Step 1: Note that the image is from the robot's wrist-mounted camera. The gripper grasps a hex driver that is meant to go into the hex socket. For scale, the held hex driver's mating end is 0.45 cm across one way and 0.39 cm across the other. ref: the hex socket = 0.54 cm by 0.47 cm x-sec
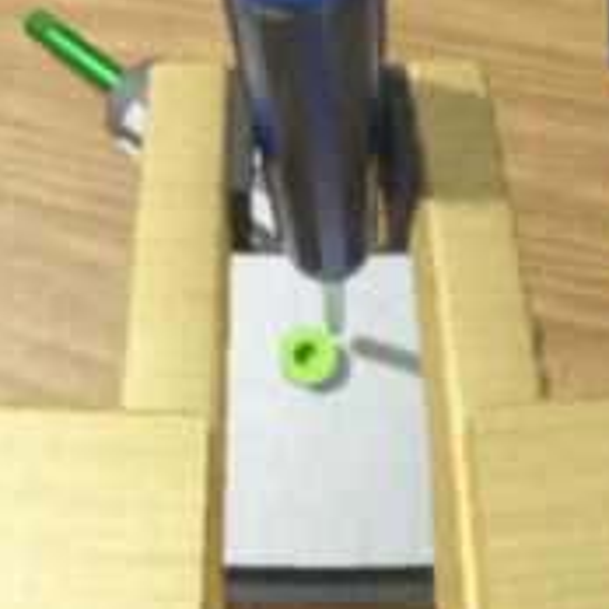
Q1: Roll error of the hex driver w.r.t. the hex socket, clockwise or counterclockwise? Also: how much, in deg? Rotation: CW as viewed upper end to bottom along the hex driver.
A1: Can't tell exactly from this view: probably between 26° clockwise and 11° counterclockwise. I'd look again from closer, or from another side.

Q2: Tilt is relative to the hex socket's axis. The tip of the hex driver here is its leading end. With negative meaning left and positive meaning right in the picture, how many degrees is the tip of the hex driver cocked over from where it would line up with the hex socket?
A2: 4°

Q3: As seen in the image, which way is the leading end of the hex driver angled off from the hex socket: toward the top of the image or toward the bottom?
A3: bottom

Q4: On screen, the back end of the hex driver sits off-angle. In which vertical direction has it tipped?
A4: Up

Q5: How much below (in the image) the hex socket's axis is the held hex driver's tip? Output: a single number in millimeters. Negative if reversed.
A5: -5

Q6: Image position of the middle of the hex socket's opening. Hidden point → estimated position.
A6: (306, 354)

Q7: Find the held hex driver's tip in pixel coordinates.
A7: (335, 326)

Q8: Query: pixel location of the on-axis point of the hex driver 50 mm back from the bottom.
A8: (328, 240)

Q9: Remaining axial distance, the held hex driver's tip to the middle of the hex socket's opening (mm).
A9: Can't tell exactly from nearly end-on: probably 0 to 12 mm. A side view would settle it.

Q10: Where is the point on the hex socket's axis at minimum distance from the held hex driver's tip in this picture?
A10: (306, 351)

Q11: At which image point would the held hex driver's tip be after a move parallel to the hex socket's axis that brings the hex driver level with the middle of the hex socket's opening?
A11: (334, 329)
